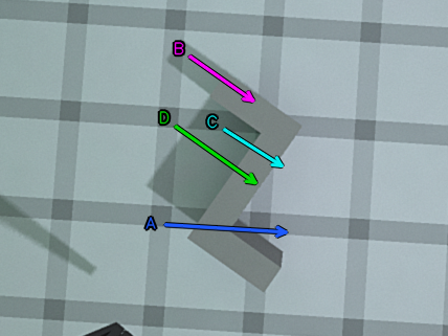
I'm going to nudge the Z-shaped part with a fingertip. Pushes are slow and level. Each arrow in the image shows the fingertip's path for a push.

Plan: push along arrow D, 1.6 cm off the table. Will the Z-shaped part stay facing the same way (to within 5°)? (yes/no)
yes
